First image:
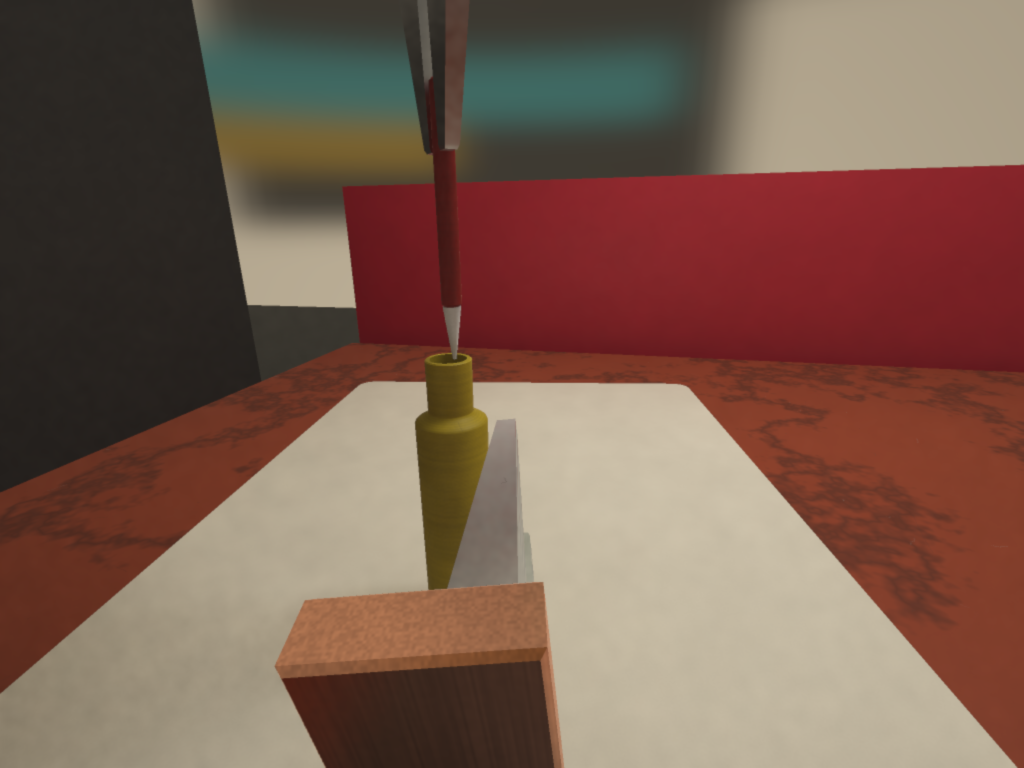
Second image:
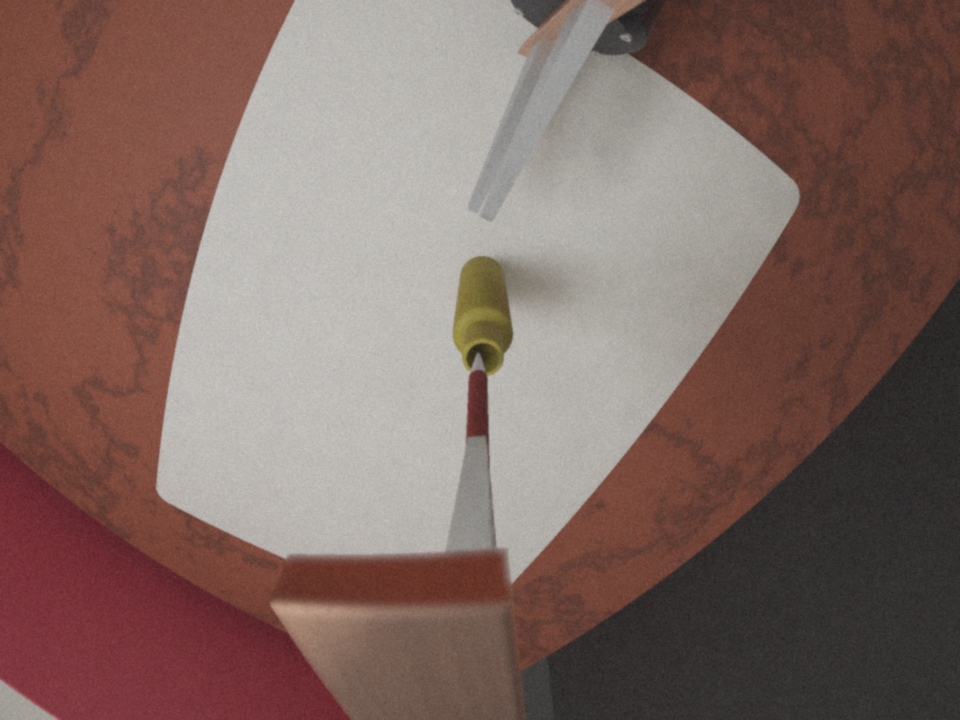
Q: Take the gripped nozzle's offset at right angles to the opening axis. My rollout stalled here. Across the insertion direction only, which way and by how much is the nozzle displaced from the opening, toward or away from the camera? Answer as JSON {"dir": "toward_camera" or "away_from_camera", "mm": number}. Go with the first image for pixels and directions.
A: {"dir": "toward_camera", "mm": 1.2}
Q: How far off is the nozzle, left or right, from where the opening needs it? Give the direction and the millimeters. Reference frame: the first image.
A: 2.4 mm right
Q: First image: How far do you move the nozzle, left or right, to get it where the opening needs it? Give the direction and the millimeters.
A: 2.4 mm left
